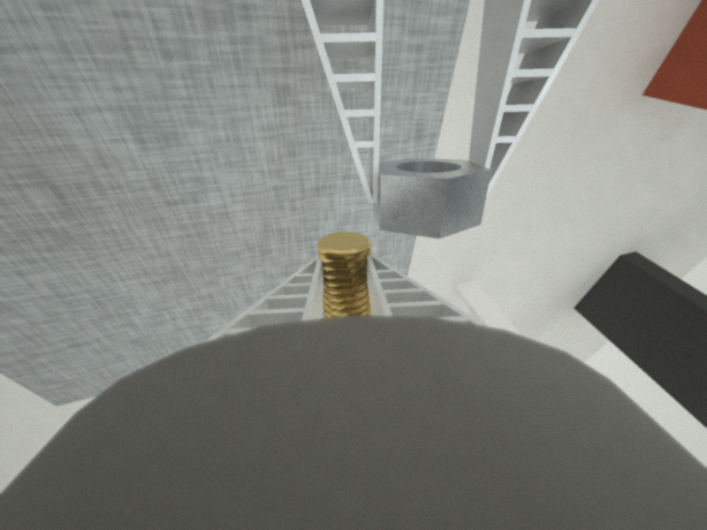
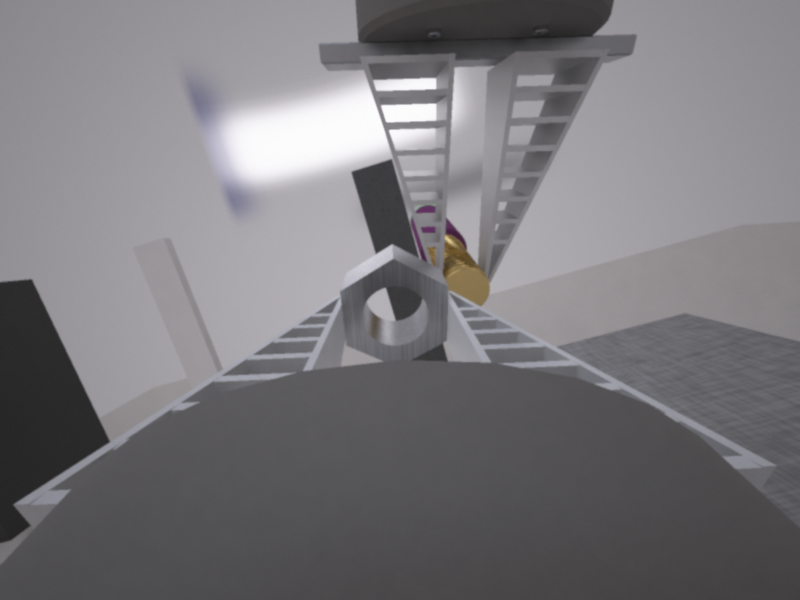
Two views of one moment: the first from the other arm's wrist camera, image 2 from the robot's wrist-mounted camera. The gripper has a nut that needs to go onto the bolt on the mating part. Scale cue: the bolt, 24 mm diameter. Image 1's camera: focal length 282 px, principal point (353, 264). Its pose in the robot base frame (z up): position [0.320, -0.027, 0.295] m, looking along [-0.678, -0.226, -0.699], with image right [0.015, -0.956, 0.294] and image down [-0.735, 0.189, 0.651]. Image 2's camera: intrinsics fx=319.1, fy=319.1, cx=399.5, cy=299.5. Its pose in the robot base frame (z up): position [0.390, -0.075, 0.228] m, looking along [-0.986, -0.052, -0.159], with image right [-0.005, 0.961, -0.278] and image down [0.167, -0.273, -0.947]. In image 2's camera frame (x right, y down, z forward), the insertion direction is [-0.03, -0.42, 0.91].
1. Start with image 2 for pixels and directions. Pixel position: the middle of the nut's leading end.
(394, 295)
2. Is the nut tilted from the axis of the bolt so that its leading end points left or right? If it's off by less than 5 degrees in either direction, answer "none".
none
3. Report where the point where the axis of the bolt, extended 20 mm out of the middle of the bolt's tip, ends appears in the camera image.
(476, 311)
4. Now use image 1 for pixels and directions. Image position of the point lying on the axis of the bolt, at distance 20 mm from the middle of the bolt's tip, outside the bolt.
(341, 194)
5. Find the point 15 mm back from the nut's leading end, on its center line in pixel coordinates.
(426, 180)
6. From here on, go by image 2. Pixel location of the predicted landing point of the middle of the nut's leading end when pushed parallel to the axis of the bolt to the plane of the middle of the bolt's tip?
(394, 286)
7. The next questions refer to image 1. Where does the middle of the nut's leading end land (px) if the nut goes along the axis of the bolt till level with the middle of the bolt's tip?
(420, 240)
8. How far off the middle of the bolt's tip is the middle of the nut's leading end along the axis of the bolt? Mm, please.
10.0 mm
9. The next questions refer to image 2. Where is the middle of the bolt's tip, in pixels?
(465, 291)
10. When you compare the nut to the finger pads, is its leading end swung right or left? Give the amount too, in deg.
0 degrees
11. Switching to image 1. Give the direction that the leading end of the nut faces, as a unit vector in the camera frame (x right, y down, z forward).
[0.03, 0.88, 0.48]
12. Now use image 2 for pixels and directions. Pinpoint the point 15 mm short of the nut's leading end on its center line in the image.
(395, 310)
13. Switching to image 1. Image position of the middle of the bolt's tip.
(344, 240)
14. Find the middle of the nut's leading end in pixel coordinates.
(422, 218)
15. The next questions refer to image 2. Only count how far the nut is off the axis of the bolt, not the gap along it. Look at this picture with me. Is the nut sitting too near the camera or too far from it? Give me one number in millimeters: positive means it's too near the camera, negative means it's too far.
+12.8 mm
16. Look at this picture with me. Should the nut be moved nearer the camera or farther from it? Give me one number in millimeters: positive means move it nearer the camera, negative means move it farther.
-12.8 mm
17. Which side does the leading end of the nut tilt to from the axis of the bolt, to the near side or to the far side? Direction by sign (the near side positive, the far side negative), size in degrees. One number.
-1
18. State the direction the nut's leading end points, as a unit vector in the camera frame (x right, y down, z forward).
[-0.04, -0.40, 0.91]
